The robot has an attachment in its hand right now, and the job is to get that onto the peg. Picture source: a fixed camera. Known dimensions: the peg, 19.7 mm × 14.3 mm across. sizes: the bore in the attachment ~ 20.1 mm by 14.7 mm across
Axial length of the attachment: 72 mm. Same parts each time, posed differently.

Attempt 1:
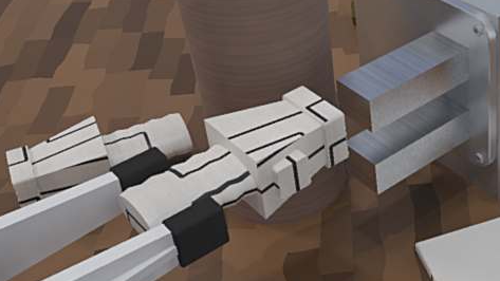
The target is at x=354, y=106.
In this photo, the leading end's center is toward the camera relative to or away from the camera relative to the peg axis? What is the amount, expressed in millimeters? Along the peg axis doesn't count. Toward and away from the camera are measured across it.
0 mm
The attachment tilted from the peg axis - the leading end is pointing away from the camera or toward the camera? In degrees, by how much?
0°
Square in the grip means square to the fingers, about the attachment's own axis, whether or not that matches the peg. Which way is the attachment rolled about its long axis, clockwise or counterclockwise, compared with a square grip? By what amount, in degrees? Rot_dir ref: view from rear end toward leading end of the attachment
0°
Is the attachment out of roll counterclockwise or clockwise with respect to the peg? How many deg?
0°
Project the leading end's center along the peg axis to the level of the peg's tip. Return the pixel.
x=354, y=106

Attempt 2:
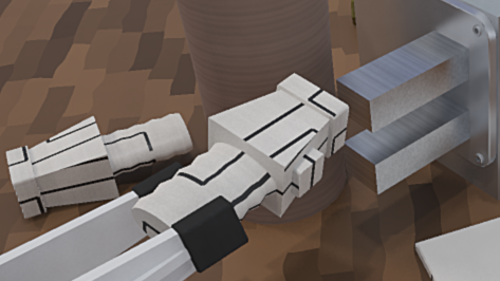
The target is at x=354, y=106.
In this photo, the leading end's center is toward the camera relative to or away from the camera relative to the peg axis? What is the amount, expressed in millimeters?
toward, 3 mm
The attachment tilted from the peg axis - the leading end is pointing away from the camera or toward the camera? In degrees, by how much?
away, 11°
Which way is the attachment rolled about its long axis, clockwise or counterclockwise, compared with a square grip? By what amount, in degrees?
clockwise, 29°
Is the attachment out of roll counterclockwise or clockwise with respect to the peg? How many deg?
clockwise, 14°
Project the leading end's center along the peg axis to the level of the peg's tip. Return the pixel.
x=351, y=92

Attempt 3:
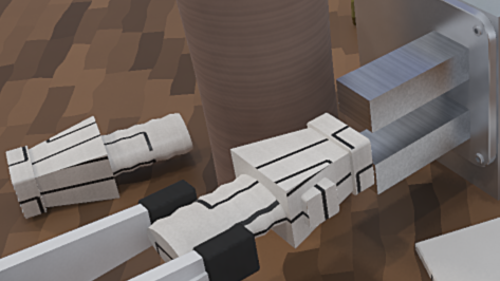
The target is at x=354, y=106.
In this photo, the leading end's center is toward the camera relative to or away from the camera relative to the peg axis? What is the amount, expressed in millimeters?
toward, 2 mm
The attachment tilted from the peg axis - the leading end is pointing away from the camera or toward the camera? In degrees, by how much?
away, 1°
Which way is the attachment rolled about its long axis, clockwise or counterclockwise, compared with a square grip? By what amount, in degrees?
clockwise, 4°
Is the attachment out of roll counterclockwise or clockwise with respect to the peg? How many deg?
counterclockwise, 1°
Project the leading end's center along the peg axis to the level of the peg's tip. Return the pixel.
x=373, y=135

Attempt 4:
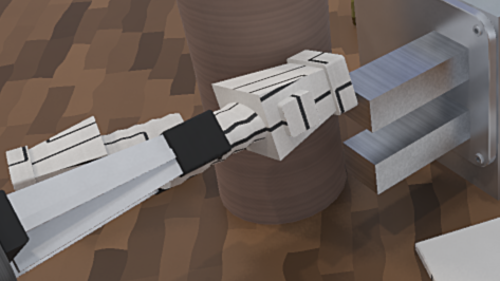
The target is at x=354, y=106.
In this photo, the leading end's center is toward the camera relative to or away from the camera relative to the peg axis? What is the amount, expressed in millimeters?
away, 1 mm
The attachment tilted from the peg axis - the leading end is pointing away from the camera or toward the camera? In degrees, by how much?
away, 2°
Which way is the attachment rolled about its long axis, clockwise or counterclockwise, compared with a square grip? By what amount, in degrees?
clockwise, 25°
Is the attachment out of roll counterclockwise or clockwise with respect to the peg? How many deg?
counterclockwise, 17°
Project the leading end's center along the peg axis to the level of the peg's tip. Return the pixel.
x=336, y=74

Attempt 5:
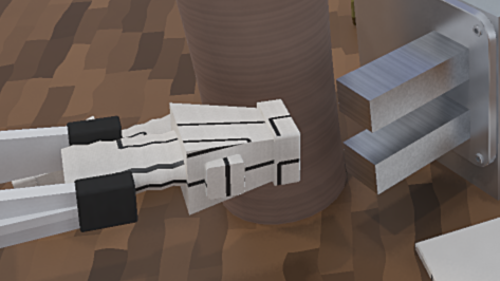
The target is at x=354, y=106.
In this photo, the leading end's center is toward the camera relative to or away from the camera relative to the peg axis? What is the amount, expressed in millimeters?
0 mm
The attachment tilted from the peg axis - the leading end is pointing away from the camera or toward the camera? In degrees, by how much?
toward, 9°
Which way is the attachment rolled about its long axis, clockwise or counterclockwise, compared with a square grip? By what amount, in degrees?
0°
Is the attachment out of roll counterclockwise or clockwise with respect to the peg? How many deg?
counterclockwise, 2°
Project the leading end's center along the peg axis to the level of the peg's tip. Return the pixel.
x=353, y=106

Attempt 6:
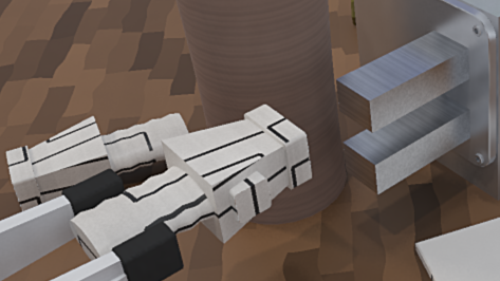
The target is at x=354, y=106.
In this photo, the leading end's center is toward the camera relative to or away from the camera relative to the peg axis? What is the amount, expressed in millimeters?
0 mm
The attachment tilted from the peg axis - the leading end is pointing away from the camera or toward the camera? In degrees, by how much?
0°
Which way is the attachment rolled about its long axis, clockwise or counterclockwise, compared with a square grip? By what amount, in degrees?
0°
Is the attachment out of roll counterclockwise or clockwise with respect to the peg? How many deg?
0°
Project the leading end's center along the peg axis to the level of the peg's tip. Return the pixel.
x=354, y=106

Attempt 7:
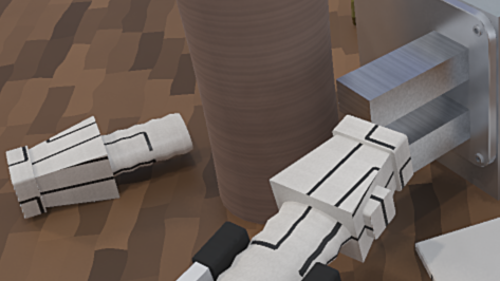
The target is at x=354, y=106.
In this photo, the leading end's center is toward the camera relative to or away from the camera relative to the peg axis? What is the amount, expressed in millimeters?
toward, 16 mm
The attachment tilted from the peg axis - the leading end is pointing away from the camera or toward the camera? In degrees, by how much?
away, 7°
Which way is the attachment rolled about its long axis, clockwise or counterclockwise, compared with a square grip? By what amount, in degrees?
counterclockwise, 1°
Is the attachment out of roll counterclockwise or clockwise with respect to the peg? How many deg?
clockwise, 2°
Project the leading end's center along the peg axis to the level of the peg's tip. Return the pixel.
x=395, y=136

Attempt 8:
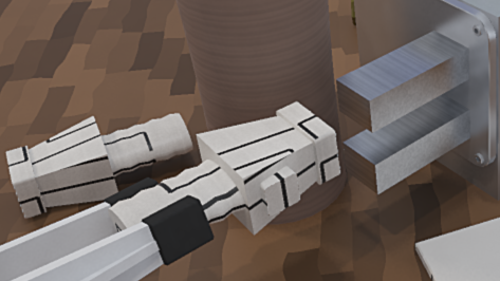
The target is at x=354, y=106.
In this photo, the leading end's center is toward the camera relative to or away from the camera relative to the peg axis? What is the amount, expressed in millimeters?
away, 3 mm
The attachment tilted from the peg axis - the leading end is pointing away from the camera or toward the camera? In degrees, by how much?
toward, 2°
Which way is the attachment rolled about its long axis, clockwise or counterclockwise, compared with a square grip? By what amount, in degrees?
clockwise, 20°
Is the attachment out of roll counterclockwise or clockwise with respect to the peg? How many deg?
counterclockwise, 1°
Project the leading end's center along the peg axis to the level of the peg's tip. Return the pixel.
x=355, y=117
